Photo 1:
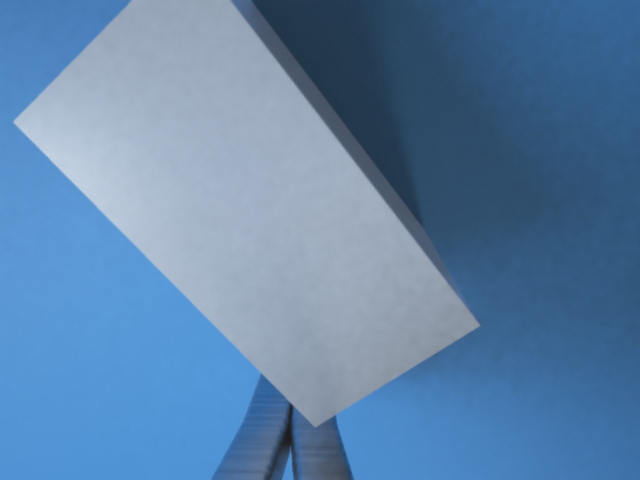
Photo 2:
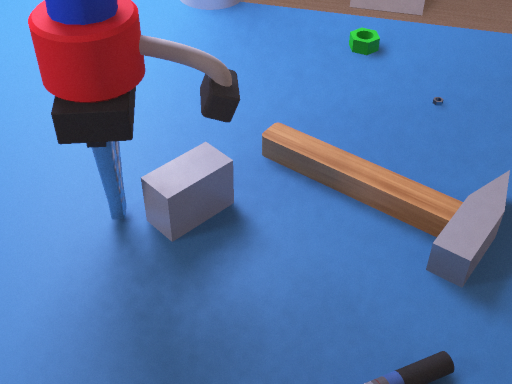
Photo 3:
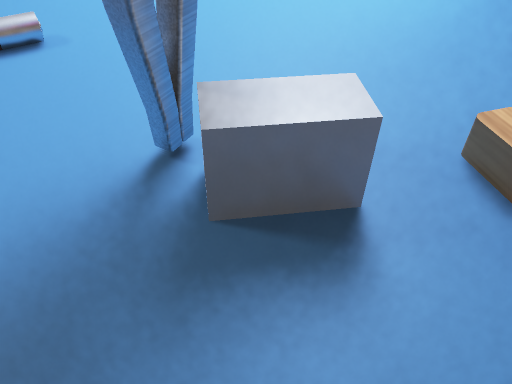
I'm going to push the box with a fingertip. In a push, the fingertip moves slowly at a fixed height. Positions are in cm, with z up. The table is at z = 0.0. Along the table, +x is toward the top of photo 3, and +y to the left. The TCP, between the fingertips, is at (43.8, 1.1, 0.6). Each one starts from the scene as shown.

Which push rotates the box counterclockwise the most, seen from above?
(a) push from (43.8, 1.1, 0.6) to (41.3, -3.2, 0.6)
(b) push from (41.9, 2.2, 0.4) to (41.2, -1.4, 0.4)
(a)

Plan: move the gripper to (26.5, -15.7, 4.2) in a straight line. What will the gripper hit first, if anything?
The box

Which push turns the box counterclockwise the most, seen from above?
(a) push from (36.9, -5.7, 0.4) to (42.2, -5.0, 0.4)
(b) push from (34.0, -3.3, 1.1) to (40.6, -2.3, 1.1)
(a)

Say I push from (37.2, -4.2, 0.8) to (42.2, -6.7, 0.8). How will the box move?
It slides, and turns counterclockwise by about 45° (seen from above).

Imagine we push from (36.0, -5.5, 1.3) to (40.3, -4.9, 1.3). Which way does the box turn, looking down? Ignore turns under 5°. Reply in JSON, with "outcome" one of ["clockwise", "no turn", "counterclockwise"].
{"outcome": "counterclockwise"}

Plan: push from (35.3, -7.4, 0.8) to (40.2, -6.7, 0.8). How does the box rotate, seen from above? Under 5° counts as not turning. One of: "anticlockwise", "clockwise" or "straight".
anticlockwise

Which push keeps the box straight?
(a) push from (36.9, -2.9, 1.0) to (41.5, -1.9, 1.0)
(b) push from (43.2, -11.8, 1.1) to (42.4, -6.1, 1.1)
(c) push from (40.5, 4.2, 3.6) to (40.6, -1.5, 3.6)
(c)

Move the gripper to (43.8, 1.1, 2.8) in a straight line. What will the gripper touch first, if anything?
Nothing
